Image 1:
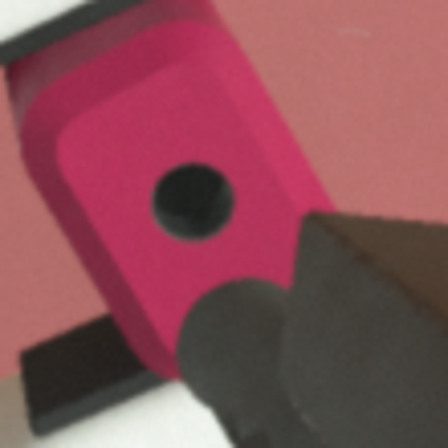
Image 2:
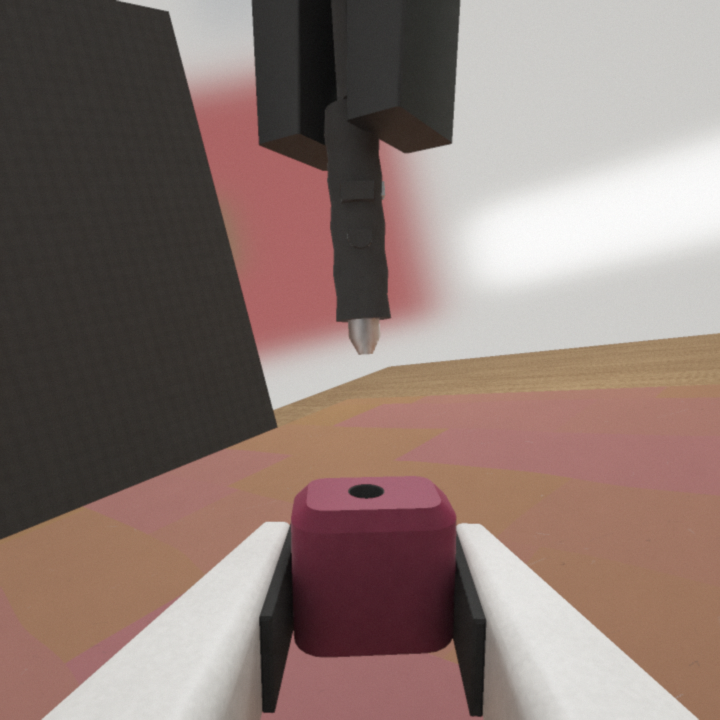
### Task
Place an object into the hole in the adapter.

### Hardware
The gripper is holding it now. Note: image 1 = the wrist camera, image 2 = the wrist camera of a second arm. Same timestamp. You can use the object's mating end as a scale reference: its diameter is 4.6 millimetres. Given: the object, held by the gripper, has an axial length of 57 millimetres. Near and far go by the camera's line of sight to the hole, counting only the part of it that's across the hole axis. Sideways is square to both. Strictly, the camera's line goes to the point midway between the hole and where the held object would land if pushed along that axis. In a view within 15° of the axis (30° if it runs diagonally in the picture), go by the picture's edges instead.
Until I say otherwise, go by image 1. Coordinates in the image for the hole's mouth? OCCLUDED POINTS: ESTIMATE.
(192, 202)

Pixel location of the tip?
(224, 326)

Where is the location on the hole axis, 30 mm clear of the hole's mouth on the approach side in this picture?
(267, 376)

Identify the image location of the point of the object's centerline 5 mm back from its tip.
(247, 348)

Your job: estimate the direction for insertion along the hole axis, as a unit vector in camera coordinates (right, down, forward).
[0.07, -0.19, 0.98]

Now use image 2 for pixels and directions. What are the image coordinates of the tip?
(365, 354)

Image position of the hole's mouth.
(366, 491)

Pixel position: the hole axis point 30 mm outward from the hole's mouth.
(366, 295)

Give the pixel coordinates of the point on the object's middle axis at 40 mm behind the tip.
(348, 80)

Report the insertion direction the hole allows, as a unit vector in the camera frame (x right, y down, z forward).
[0.00, 0.99, 0.16]

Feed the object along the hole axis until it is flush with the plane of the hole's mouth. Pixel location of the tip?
(365, 494)

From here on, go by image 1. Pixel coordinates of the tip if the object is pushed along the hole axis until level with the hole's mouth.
(176, 208)

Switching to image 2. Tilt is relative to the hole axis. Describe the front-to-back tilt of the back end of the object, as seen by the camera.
Leaning away from the camera

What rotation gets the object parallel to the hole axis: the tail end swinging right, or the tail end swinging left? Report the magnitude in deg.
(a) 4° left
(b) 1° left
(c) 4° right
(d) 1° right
c

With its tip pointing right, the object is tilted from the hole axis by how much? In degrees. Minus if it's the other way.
4

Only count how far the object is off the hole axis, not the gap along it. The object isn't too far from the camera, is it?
No, it isn't.

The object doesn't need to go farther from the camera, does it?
Yes, it does.
